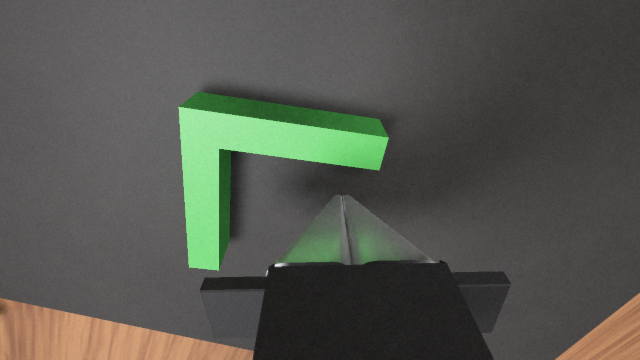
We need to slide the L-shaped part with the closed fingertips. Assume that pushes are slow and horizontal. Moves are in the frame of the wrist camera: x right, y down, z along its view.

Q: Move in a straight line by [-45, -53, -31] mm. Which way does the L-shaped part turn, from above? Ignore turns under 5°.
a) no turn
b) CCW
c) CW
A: b
